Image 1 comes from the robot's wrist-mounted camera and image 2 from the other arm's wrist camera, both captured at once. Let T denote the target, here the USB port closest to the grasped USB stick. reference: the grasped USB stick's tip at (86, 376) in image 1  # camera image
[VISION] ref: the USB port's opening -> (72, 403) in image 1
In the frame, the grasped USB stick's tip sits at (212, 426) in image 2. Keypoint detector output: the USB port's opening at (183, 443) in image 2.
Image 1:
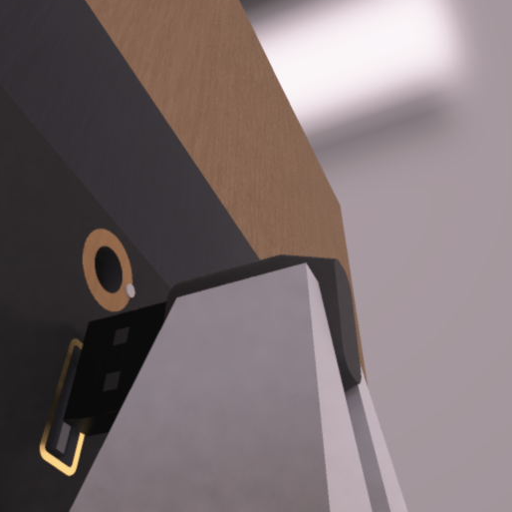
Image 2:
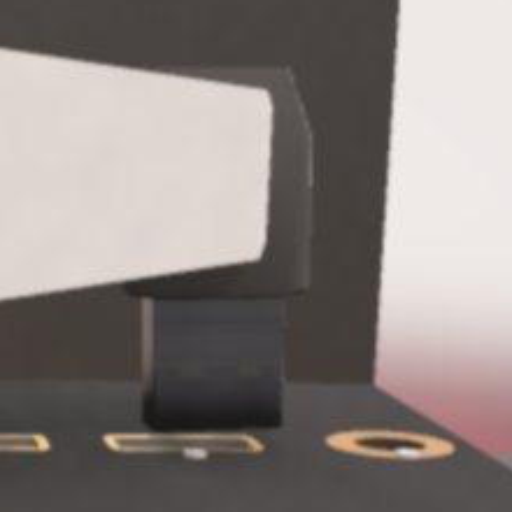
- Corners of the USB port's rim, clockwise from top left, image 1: (74, 343), (97, 364), (70, 469), (43, 450)
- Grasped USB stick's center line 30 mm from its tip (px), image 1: (331, 321)
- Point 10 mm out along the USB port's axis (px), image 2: (188, 332)
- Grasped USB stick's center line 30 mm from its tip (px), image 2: (216, 86)
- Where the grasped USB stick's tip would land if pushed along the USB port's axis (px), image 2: (211, 442)
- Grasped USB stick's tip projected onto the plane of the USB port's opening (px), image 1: (76, 379)
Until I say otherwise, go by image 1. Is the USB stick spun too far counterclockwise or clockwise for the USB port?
Counterclockwise
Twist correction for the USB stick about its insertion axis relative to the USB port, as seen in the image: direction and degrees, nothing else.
clockwise 3.1°
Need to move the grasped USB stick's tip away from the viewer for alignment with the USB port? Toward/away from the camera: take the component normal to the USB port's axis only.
No
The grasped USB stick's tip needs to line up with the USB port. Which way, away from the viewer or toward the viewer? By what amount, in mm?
Toward, 1.1 mm
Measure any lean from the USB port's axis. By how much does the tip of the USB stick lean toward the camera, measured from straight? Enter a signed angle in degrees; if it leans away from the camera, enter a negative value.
-2.1°
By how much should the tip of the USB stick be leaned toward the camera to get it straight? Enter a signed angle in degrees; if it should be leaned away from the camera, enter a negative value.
2.1°
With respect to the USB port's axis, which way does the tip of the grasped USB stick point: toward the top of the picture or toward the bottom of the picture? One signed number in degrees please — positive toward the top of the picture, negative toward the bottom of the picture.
+0.8
